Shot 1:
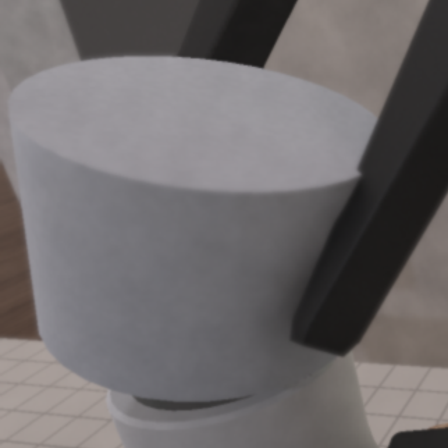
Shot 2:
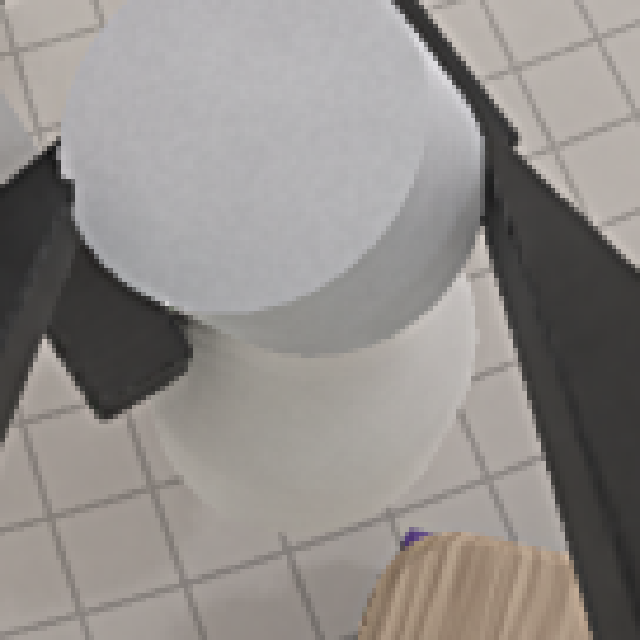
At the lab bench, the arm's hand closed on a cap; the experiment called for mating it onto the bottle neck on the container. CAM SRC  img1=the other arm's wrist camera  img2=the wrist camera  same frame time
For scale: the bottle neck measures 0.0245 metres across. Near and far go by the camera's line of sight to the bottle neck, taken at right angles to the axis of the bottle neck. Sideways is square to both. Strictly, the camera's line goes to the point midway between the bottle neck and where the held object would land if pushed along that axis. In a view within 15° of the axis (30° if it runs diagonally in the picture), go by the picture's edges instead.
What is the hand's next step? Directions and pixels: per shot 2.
Tilt the cap's tail end 19 deg to the right and 8 deg further from the camera, pivoting on its bottom. Then slide it straight on.
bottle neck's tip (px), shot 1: (233, 353)
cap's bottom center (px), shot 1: (217, 301)
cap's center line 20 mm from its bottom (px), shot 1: (222, 129)
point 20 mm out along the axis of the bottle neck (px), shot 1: (180, 182)
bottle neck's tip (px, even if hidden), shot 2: (319, 217)
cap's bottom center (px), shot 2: (321, 192)
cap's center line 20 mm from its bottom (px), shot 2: (243, 128)
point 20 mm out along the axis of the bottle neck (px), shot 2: (327, 133)
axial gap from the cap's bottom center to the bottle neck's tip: 7 mm
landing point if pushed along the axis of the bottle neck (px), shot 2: (319, 217)
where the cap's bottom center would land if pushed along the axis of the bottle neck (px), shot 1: (233, 353)

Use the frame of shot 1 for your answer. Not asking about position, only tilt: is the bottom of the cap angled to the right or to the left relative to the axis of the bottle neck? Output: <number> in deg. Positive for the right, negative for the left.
-13

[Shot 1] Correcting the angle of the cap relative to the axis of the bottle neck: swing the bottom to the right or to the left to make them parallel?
right
